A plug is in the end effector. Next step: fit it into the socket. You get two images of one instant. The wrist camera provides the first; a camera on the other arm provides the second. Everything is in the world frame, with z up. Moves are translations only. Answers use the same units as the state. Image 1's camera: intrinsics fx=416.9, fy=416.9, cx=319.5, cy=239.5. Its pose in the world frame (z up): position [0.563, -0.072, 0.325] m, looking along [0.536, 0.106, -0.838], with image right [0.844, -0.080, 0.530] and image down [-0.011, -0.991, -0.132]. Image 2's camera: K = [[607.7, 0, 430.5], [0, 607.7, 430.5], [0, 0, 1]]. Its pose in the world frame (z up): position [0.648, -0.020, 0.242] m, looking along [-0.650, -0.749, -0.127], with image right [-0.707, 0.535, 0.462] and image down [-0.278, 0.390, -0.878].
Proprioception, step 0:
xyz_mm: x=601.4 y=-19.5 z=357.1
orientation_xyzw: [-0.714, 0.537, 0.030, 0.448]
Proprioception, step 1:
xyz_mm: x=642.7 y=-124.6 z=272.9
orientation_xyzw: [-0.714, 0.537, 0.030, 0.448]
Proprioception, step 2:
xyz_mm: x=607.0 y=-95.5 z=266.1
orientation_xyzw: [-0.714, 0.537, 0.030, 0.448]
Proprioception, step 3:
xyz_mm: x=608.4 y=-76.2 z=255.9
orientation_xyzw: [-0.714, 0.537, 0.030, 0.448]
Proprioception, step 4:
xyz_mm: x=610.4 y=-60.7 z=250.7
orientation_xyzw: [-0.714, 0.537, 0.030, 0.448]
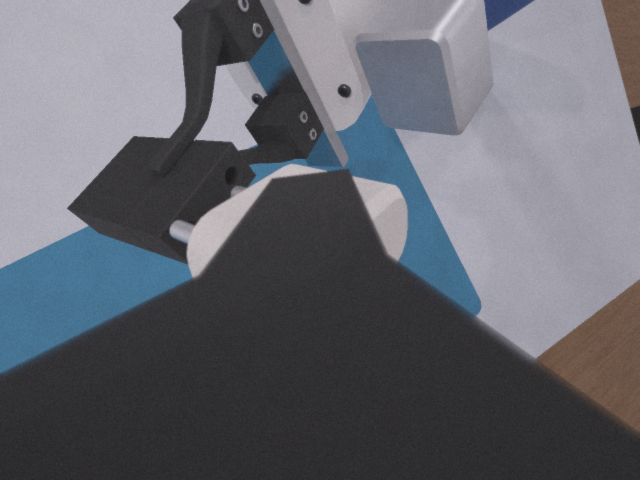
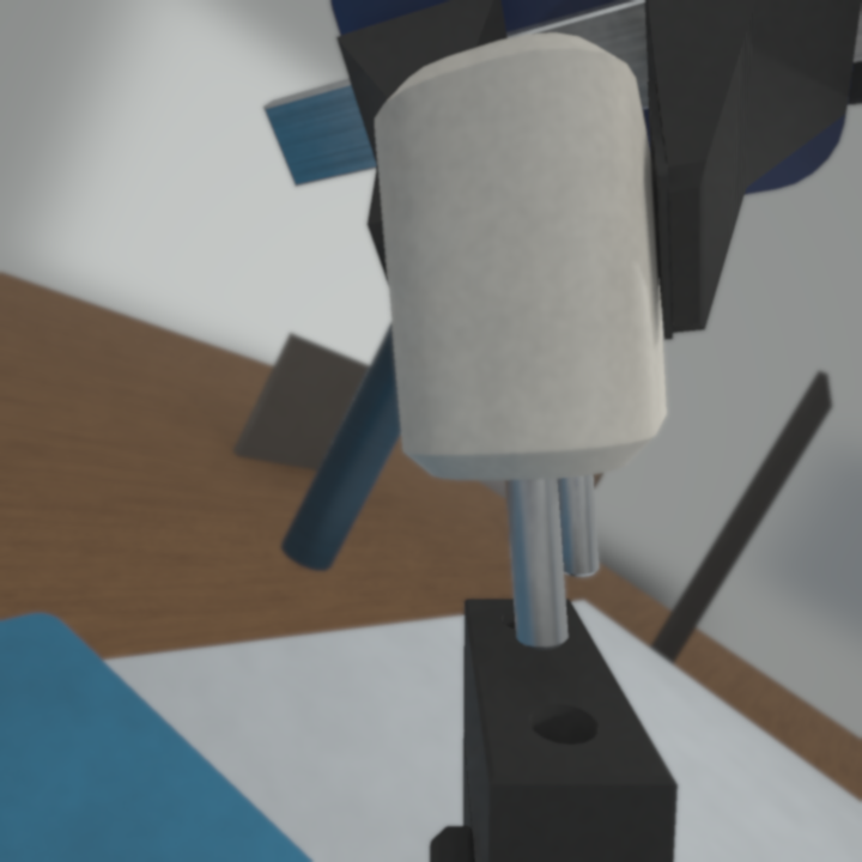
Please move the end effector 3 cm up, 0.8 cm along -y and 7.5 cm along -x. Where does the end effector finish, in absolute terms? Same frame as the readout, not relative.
x=535.4 y=-68.7 z=280.7
